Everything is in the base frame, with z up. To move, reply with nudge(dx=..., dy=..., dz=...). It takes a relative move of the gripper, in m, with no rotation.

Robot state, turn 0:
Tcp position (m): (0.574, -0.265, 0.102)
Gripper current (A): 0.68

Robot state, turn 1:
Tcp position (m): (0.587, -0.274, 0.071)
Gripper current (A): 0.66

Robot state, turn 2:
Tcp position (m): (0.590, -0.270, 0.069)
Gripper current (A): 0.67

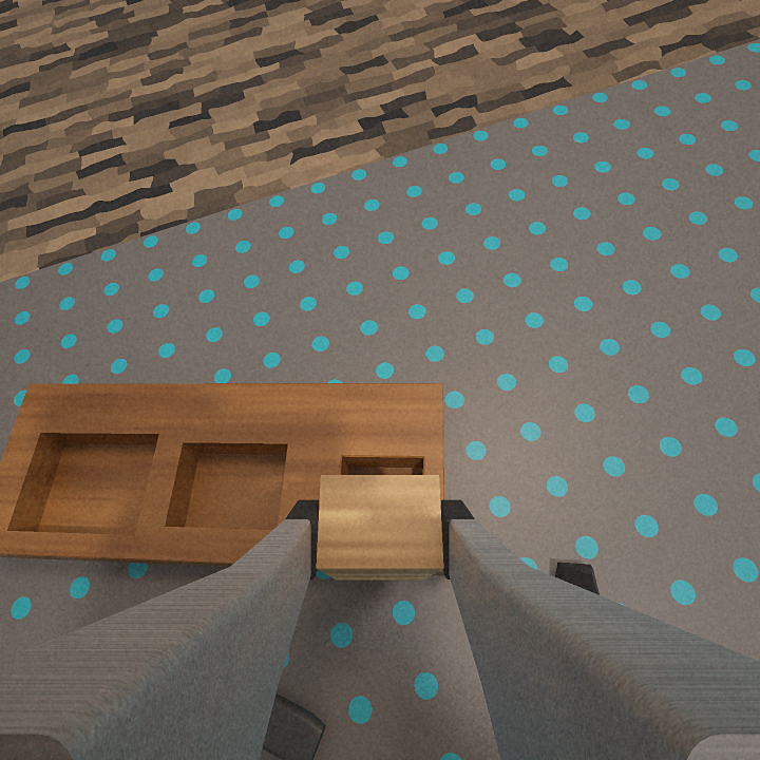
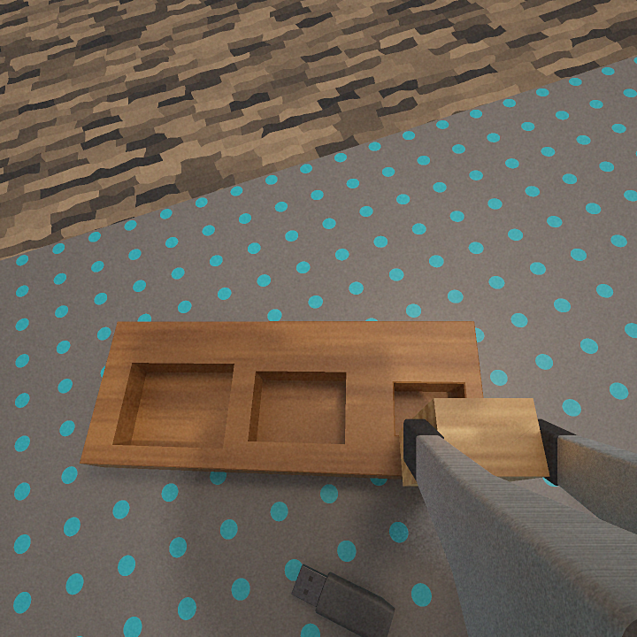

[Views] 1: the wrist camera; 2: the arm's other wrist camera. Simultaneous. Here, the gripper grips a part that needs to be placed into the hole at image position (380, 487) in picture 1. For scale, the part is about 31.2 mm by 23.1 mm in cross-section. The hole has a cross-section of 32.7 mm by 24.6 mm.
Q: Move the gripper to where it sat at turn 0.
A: nudge(dx=-0.016, dy=0.005, dz=0.033)
